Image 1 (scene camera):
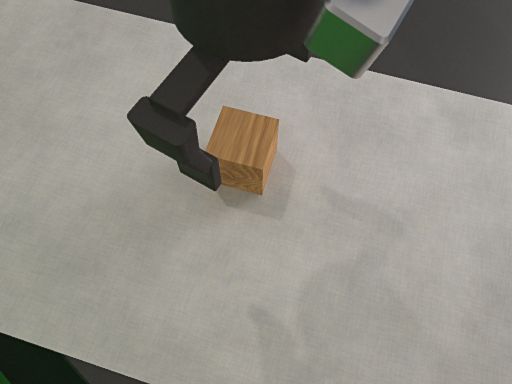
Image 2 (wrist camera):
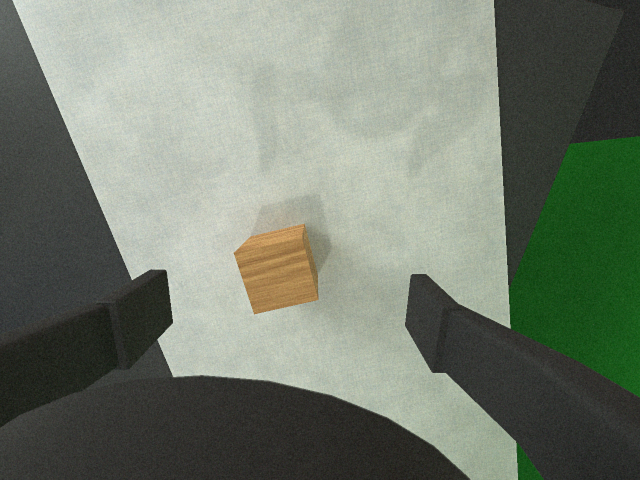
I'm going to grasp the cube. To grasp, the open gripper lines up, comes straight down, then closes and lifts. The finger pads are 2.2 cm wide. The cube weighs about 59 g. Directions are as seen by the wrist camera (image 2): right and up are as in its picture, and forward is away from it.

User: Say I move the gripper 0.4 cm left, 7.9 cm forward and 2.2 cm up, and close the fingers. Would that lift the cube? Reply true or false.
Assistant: true

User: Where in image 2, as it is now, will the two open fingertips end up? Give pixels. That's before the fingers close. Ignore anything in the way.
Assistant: [226, 243] and [366, 245]

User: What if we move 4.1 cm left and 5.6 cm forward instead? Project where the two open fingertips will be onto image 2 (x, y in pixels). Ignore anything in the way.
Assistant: [154, 278] and [314, 281]

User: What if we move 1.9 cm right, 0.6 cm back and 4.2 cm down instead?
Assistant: [208, 406] and [457, 408]

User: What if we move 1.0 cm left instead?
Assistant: [146, 297] and [383, 300]

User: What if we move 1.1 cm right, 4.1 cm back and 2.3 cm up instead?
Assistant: [125, 244] and [493, 251]
